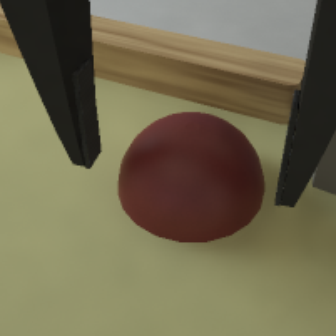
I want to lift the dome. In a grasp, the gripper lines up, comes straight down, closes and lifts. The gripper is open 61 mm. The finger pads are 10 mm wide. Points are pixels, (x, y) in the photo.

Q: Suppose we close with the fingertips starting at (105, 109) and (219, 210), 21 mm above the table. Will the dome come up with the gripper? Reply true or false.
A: false
